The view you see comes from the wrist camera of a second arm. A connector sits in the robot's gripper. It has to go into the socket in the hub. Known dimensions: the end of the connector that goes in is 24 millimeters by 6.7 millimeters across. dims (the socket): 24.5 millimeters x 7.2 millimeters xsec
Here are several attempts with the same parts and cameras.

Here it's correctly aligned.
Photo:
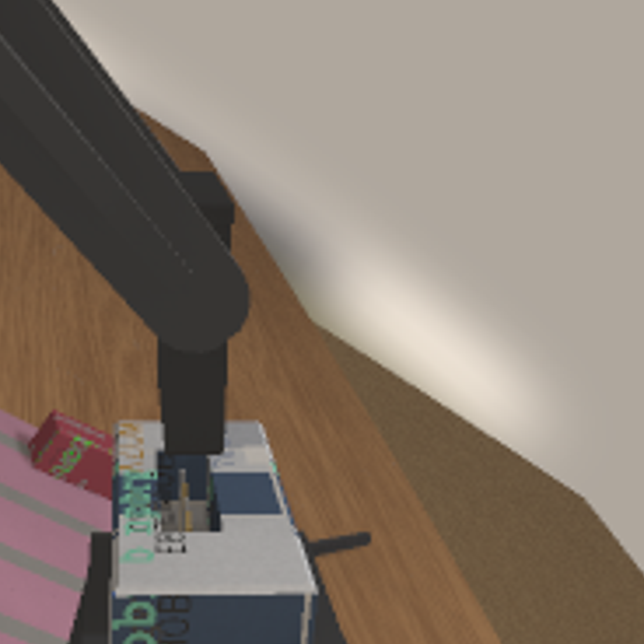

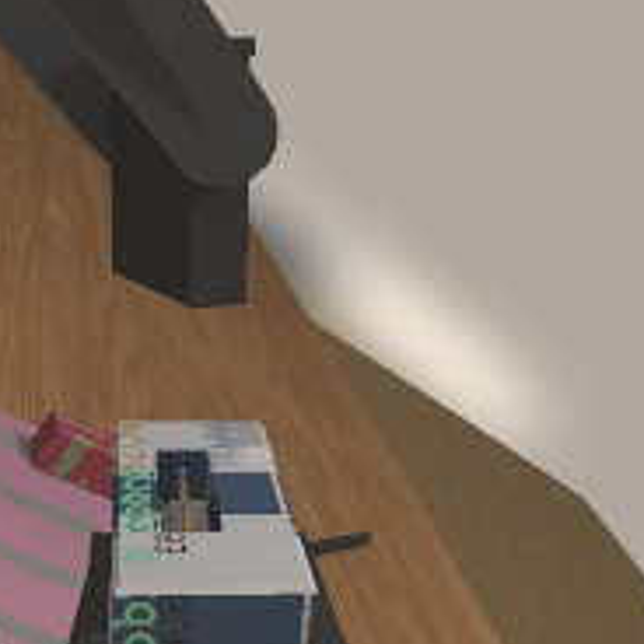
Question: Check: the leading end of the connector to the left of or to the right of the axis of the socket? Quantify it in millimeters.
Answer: Left, 2.0 mm
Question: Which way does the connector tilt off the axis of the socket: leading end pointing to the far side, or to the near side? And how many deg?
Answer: Near side, 3 degrees
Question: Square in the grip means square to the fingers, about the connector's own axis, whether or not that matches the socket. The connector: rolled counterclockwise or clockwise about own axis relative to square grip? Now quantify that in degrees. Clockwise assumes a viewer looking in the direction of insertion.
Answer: 0 degrees
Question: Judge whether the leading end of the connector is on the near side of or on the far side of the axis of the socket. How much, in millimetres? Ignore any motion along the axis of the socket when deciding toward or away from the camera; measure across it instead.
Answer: Near side, 1.8 mm
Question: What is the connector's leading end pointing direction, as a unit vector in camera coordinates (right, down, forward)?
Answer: [0.00, 0.97, 0.25]
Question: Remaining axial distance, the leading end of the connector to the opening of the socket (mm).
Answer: 26.4 mm

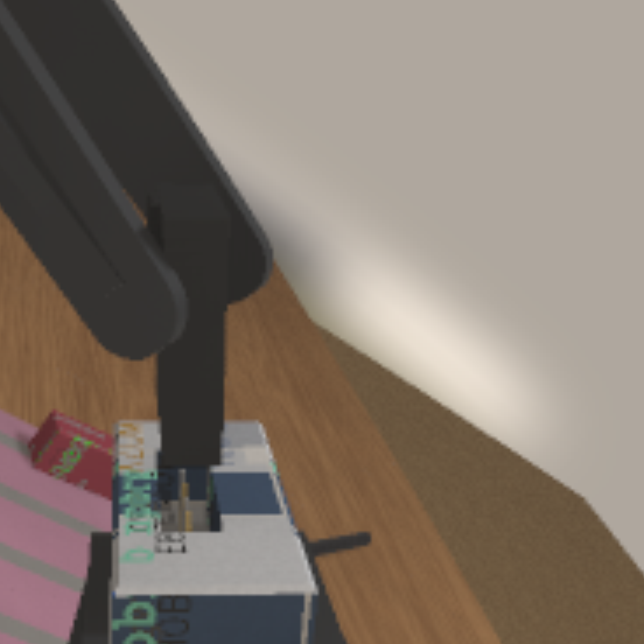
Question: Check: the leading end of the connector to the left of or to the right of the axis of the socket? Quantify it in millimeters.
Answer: Left, 0.2 mm
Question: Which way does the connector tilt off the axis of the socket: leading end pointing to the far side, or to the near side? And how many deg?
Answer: 0 degrees
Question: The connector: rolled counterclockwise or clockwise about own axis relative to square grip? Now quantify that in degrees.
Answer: Counterclockwise, 29 degrees
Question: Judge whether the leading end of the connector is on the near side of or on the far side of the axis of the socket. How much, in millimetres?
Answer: Near side, 0.1 mm
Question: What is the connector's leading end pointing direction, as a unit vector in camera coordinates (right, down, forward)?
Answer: [0.00, 0.95, 0.31]
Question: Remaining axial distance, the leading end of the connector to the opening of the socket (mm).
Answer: 8.1 mm

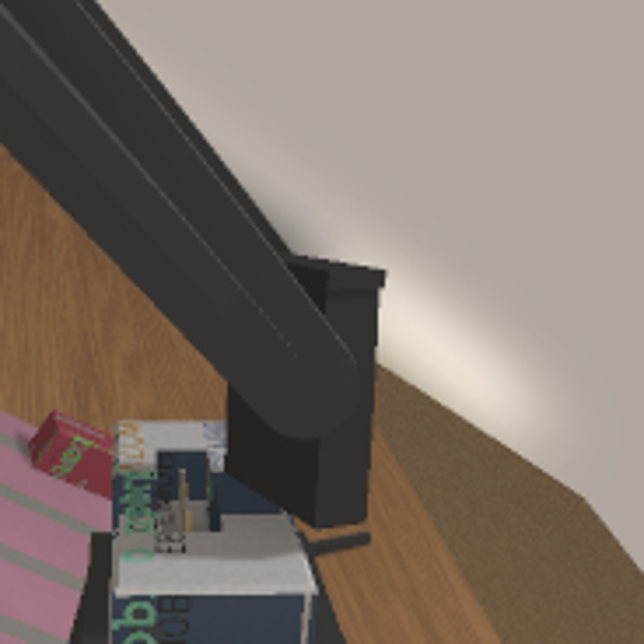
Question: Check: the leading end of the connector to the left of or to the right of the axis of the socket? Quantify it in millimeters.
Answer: Right, 12.9 mm
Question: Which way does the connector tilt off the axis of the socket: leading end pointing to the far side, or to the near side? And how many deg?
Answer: Near side, 8 degrees
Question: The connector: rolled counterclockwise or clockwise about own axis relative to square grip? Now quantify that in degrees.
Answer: Counterclockwise, 22 degrees
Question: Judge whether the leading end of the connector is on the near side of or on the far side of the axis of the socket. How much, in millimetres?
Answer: Near side, 5.6 mm
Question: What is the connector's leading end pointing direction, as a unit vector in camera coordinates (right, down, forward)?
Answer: [-0.01, 0.99, 0.17]
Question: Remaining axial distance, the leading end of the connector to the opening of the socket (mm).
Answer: 1.8 mm

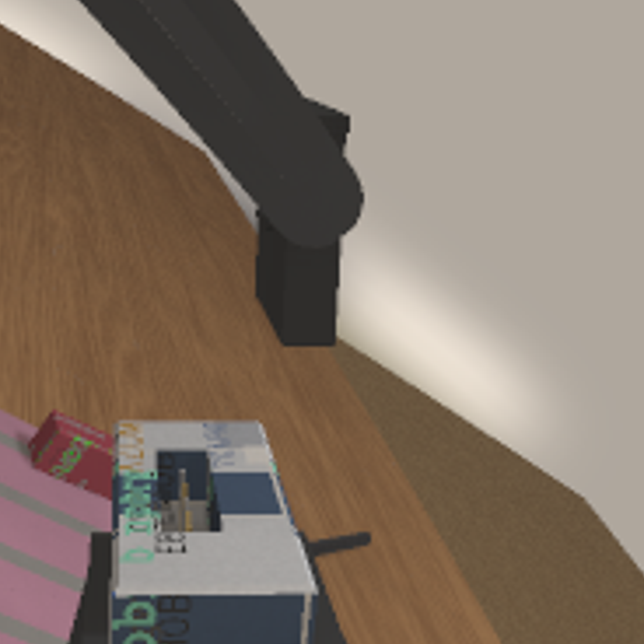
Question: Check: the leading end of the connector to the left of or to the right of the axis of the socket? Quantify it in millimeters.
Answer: Right, 12.9 mm
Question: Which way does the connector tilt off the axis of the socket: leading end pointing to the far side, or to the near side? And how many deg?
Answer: Far side, 1 degree
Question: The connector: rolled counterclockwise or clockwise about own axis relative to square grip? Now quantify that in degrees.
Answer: Counterclockwise, 1 degree
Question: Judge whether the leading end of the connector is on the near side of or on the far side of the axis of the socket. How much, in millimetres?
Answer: Far side, 14.8 mm
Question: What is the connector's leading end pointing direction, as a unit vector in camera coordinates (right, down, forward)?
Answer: [0.00, 0.95, 0.31]
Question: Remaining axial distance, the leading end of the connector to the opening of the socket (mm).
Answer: 18.3 mm

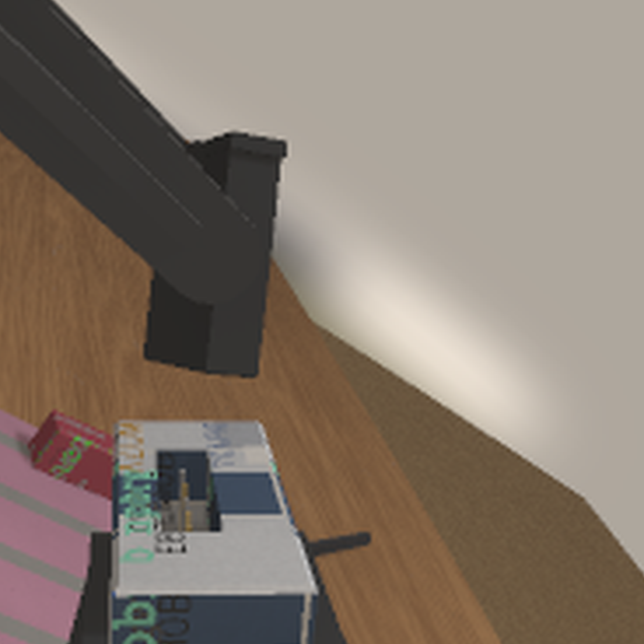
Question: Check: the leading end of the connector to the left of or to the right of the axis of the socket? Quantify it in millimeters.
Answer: Right, 0.8 mm
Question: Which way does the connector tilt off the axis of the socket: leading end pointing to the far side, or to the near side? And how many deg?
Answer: Near side, 16 degrees
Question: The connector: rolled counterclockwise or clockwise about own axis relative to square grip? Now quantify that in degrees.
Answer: Counterclockwise, 15 degrees
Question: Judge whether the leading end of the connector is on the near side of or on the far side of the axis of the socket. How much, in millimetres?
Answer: Far side, 6.9 mm
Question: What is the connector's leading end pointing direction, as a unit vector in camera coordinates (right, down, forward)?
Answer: [-0.11, 0.99, 0.03]
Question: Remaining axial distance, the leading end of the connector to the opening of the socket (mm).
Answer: 13.5 mm

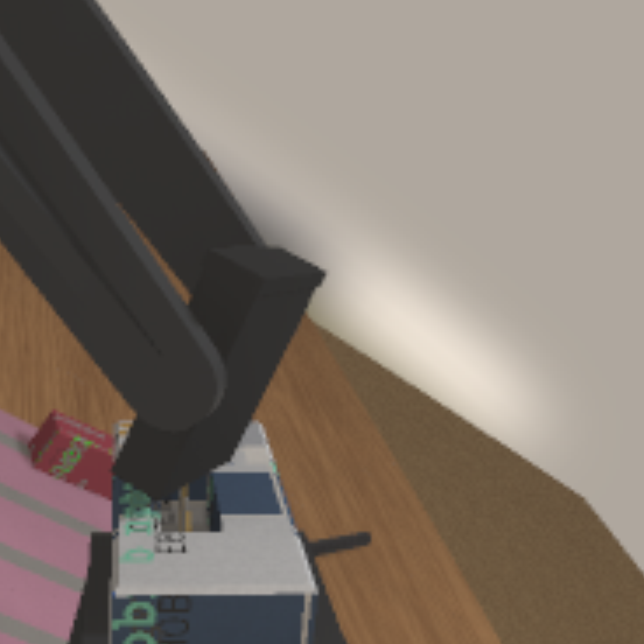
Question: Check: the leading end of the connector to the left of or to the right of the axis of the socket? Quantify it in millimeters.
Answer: Left, 1.6 mm
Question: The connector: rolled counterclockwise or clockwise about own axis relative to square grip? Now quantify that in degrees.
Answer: Clockwise, 5 degrees
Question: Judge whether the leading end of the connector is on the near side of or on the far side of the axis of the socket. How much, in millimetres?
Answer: Near side, 1.5 mm
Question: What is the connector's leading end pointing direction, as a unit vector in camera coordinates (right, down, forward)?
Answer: [-0.39, 0.87, 0.29]
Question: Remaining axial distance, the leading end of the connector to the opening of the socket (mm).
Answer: 3.3 mm
